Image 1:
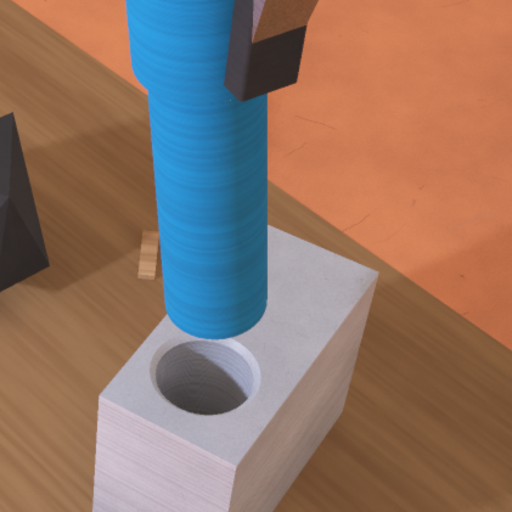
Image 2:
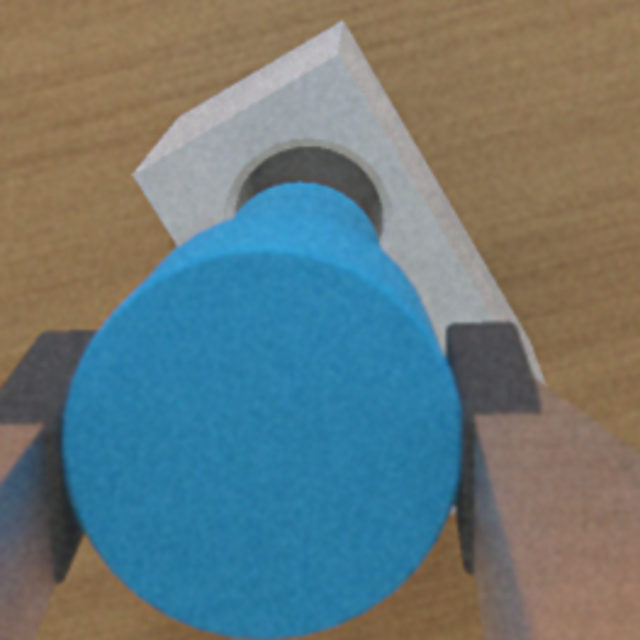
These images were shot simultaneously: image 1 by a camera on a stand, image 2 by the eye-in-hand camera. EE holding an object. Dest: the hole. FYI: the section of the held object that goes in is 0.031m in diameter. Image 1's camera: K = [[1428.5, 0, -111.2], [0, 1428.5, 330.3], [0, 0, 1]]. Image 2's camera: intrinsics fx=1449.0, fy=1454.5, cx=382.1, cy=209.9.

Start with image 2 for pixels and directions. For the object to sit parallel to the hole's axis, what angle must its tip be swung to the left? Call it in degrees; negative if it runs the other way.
-1
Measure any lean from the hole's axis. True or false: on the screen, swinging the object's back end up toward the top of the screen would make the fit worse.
True
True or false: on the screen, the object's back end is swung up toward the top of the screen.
True
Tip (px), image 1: (215, 300)
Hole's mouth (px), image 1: (204, 373)
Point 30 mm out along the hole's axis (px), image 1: (213, 312)
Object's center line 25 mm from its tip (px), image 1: (213, 246)
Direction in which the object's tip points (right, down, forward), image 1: [0.20, 0.62, 0.76]
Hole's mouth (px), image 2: (308, 222)
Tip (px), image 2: (300, 264)
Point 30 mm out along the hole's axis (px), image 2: (302, 257)
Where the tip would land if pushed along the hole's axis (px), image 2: (307, 222)
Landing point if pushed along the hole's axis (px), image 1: (205, 373)
